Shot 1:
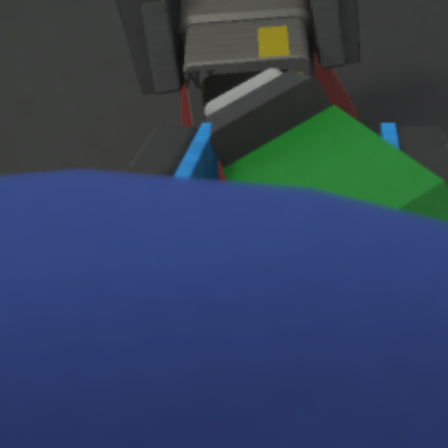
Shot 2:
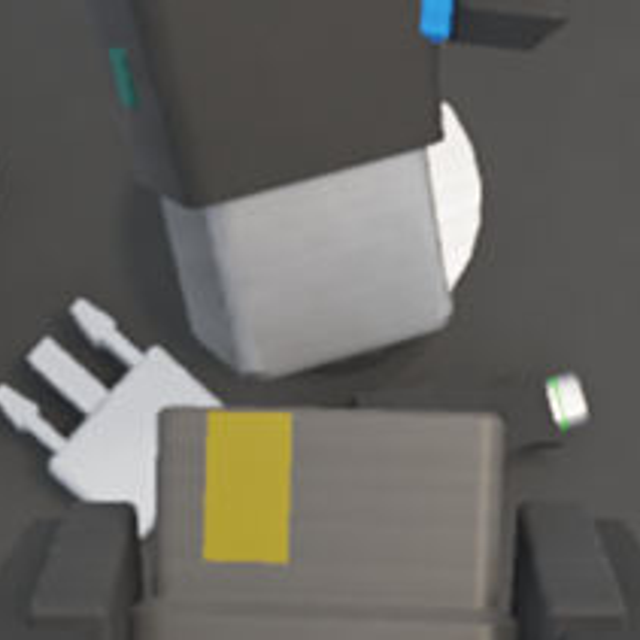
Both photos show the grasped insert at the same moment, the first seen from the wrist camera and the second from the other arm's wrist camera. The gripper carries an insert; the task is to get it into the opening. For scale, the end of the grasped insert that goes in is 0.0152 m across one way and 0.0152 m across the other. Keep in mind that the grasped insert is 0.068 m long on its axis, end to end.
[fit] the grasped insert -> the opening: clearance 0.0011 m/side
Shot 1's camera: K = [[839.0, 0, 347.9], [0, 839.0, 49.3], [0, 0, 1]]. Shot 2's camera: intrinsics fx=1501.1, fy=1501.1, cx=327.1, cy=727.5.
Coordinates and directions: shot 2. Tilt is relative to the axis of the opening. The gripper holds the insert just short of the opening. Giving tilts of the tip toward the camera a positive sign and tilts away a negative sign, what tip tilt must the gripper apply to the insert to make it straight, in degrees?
+26.8°

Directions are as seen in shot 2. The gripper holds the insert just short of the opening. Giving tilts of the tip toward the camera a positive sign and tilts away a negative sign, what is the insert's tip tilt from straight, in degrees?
-26.8°

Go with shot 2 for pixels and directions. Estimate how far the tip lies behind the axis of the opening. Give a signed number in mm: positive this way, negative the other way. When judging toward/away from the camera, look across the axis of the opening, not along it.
-2.3

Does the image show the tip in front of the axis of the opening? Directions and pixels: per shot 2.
Yes

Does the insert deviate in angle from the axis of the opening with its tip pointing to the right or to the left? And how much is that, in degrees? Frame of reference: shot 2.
Right, 12.9°

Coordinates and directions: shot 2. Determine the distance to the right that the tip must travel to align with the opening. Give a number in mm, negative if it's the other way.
1.5

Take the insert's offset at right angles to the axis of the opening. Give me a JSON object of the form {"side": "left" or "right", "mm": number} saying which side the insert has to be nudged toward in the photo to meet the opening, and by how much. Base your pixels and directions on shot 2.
{"side": "right", "mm": 1.5}

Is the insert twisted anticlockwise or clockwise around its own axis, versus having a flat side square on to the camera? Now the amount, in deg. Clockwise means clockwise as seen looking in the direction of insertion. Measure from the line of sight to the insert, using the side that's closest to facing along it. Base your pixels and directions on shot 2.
Anticlockwise, 15.5°

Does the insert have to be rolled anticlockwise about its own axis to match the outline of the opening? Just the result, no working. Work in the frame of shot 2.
No

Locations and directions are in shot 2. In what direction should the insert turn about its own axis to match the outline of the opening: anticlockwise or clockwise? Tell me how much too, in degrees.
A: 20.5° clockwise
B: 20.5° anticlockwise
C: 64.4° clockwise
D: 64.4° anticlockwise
A

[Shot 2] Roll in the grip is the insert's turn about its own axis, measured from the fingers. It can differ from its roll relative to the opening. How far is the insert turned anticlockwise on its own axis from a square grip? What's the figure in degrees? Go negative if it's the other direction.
27.0
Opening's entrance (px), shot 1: [251, 108]
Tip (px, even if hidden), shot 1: [258, 121]
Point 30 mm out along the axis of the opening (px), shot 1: [254, 230]
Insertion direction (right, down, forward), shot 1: [-0.11, -0.58, 0.81]
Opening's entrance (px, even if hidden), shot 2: [338, 431]
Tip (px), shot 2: [320, 331]
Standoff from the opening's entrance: 6.5 mm
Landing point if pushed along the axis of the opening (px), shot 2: [316, 426]
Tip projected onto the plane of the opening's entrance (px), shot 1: [257, 98]
